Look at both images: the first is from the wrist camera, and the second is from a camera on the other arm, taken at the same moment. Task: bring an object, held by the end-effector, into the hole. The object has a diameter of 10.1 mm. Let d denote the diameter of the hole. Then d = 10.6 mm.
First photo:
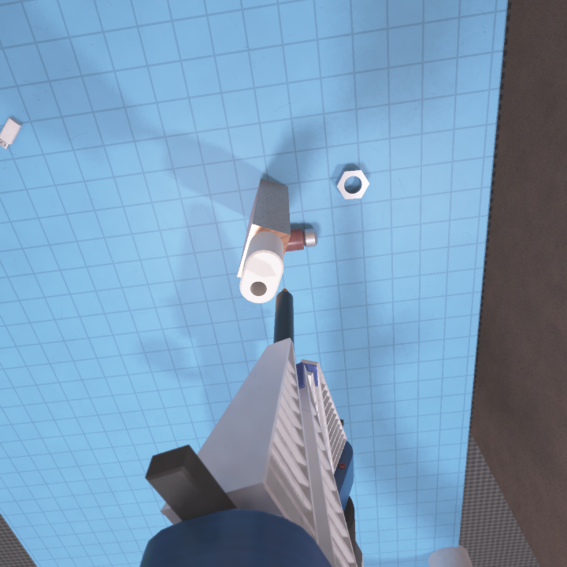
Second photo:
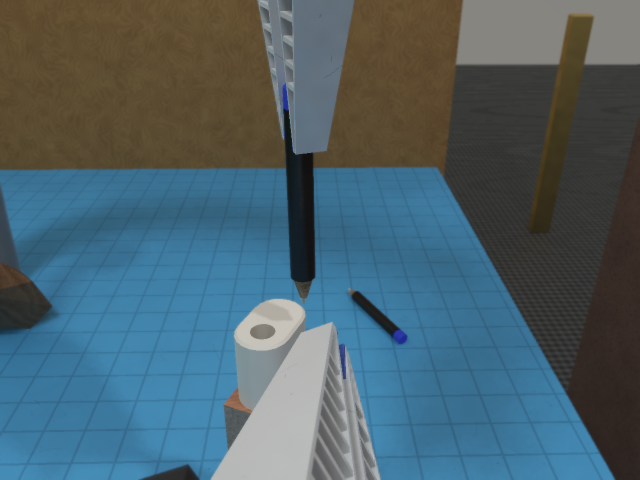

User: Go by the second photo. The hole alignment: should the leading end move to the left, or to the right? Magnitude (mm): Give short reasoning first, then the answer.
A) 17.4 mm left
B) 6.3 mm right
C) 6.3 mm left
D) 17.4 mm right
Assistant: Leading end at (303, 303), hole at (262, 331)
Gap along the axis ≈ 10.9 mm
Pushed straight in, it lands at (304, 325)
Its miss has a component of 41.7 px to the right
Scale that way ≈ 2.4 px/mm
Offset = 41.7 / 2.4 = 17.4 mm
=> A
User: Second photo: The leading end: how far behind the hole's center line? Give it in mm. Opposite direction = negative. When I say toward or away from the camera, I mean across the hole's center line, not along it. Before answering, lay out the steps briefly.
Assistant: The second photo: leading end at (303, 303), hole at (262, 331)
The first photo: leading end at (284, 287), hole at (258, 288)
Let g be the gap along the axis, d the offset away from the second photo's camera, and s the offset to the right in the second photo
s ≈ 17.3 mm
In the second photo it looks 10.3 mm out along the axis: 0.8 g + 0.59 d - 0.03 s = 10.3
In the first photo it looks -2.1 mm out along the axis: 0.47 g - 0.84 d - 0.26 s = -2.1
Solving: g = 11.1 mm, d = 3.3 mm
=> 3.3
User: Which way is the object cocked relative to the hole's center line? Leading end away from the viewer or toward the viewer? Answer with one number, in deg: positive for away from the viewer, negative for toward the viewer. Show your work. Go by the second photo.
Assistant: If it were straight, the object would be seen about 56° from end-on
It's seen about 56° from end-on
Its back end leans 56 - 56 = 0°
=> 0
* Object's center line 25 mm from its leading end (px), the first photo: (284, 309)
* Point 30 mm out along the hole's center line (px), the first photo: (255, 313)
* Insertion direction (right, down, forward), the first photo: [0.00, -0.46, 0.89]
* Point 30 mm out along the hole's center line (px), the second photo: (259, 269)
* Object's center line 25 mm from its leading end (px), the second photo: (302, 250)
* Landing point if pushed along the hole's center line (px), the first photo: (284, 279)
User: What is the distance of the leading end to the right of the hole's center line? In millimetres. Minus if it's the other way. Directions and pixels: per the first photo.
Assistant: 16.1
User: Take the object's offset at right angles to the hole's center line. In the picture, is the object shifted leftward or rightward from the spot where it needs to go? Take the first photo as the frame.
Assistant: It's shifted rightward.
